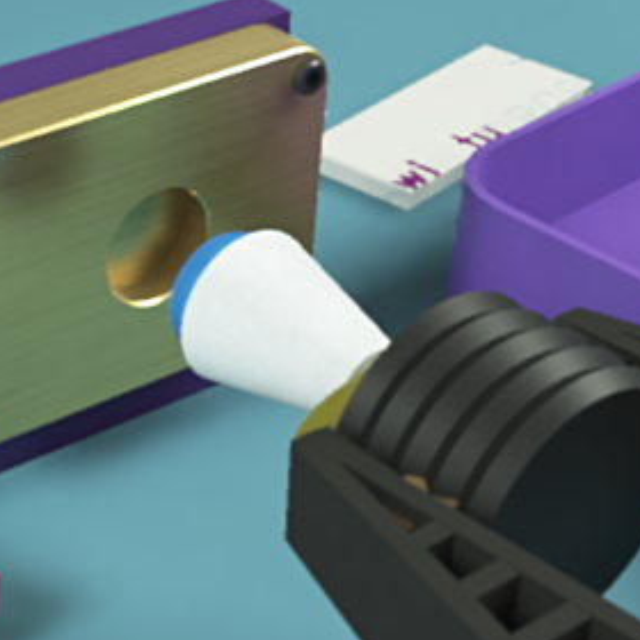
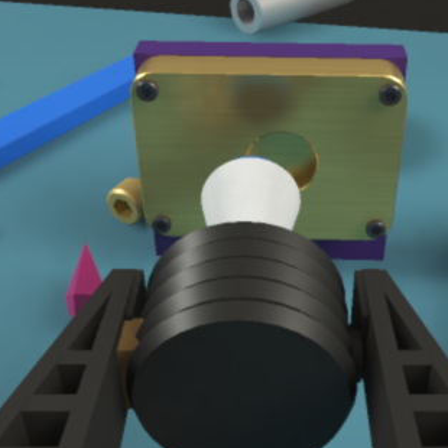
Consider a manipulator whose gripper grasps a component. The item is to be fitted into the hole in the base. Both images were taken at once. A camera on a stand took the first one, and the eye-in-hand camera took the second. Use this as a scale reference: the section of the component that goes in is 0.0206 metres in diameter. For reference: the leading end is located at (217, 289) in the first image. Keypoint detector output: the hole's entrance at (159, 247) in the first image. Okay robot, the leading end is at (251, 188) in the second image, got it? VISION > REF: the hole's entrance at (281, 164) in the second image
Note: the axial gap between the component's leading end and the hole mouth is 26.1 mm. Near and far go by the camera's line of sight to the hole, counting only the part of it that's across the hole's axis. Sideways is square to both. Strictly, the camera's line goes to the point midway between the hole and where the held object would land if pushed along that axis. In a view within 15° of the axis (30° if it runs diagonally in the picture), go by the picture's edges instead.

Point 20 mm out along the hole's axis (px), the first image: (229, 298)
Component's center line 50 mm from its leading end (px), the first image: (442, 431)
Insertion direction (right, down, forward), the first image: [-0.55, -0.50, 0.67]
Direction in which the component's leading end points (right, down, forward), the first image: [-0.58, -0.46, 0.67]
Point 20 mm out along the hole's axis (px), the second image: (279, 200)
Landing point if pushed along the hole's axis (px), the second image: (256, 141)
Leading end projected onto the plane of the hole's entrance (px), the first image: (123, 221)
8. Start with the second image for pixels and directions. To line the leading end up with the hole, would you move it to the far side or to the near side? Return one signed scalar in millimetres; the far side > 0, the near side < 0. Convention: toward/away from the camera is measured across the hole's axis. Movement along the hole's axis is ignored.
7.2
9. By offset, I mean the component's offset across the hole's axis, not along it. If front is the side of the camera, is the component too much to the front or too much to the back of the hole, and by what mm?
Too much to the front, 7.2 mm.
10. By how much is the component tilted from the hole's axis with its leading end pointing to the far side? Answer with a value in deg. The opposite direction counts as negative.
2
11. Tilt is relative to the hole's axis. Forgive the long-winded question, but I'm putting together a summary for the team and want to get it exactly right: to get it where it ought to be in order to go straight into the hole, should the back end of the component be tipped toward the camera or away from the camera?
Away
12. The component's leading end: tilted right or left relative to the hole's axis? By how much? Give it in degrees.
Left, 2 degrees
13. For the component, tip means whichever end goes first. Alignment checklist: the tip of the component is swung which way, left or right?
left
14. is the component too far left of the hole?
yes
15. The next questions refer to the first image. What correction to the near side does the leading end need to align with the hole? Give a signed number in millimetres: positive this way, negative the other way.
-10.8
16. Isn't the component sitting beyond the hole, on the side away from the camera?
No
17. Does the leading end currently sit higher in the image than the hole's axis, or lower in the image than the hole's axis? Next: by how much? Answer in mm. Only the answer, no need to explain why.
Higher, 0.1 mm
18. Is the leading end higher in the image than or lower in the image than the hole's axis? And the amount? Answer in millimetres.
Higher, 0.1 mm
